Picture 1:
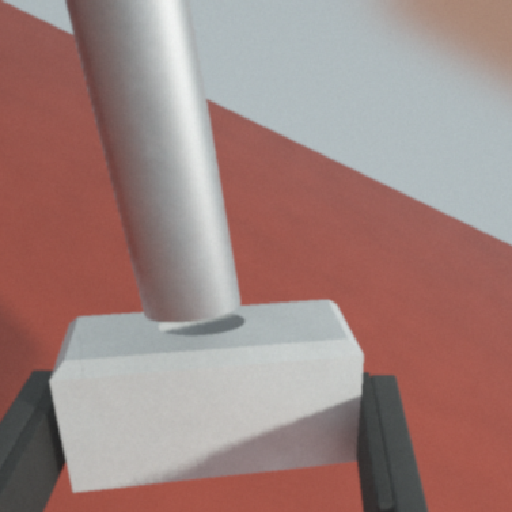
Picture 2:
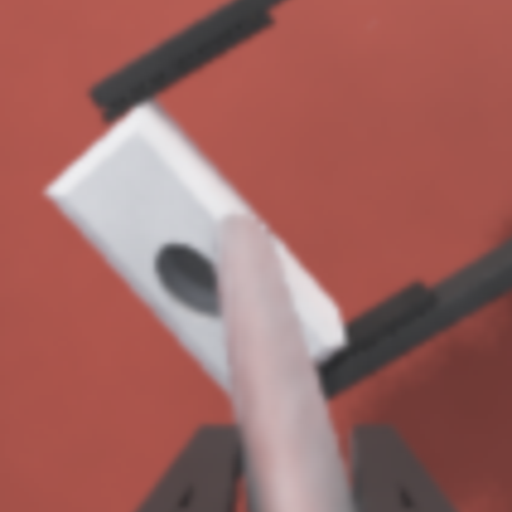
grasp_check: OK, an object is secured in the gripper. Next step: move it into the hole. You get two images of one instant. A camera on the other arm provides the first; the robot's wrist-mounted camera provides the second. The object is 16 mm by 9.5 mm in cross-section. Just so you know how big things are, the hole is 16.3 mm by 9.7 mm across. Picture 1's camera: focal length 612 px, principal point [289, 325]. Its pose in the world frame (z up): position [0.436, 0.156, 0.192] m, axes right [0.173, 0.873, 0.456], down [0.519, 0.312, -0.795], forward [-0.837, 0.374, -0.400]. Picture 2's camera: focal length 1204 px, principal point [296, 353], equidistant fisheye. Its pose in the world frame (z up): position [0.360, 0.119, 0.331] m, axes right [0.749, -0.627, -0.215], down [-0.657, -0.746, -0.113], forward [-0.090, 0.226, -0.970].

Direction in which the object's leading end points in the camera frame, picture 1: [0.11, 0.88, 0.47]
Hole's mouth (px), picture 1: [202, 323]
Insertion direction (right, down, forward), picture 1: [0.00, 0.89, 0.46]
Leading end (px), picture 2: [248, 256]
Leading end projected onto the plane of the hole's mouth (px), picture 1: [196, 353]
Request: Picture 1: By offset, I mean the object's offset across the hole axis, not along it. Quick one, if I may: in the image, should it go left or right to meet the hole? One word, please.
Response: right
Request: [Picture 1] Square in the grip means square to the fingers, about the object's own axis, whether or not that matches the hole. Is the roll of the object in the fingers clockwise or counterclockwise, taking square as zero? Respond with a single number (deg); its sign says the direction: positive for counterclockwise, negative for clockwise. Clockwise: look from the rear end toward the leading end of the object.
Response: 31
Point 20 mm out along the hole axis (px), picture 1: [194, 220]
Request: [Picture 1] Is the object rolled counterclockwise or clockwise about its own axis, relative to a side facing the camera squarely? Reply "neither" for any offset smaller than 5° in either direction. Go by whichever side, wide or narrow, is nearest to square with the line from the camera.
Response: Clockwise
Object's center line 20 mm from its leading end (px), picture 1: [167, 189]
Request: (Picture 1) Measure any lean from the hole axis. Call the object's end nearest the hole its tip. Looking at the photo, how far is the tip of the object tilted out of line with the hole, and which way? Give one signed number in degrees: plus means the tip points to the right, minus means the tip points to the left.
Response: 7°
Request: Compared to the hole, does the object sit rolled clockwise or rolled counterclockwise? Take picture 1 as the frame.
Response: Clockwise
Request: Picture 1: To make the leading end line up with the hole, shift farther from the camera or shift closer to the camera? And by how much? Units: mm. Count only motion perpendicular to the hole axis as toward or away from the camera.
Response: 11 mm farther
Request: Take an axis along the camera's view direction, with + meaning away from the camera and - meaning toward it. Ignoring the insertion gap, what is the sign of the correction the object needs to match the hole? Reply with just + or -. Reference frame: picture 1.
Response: +
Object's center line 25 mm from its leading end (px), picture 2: [259, 308]
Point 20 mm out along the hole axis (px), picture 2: [185, 312]
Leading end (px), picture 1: [192, 308]
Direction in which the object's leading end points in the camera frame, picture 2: [-0.10, -0.37, 0.92]
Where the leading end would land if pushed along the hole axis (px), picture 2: [248, 245]
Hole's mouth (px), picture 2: [192, 282]
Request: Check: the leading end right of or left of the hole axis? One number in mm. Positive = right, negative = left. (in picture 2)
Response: 10
